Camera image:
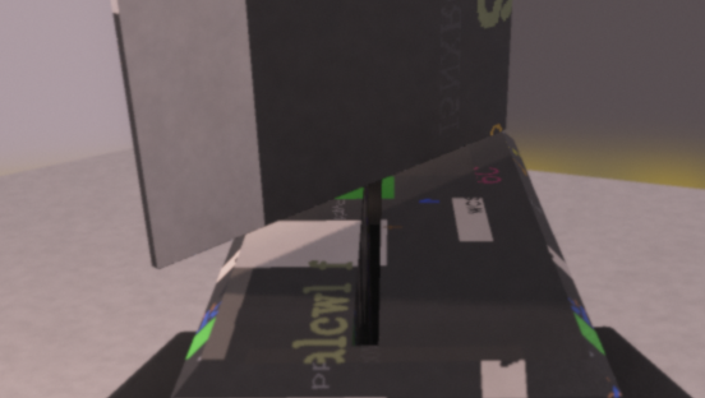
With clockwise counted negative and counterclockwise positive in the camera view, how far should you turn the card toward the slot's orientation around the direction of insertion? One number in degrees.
+41°

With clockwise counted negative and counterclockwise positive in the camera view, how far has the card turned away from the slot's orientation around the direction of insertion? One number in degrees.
-41°

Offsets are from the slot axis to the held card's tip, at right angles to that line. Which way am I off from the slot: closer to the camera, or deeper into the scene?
Deeper into the scene.

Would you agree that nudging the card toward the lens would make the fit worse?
No

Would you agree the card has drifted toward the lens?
No

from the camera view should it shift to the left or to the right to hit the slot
to the right

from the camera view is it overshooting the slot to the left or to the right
to the left

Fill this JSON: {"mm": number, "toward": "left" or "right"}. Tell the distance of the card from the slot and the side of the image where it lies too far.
{"mm": 0.9, "toward": "left"}
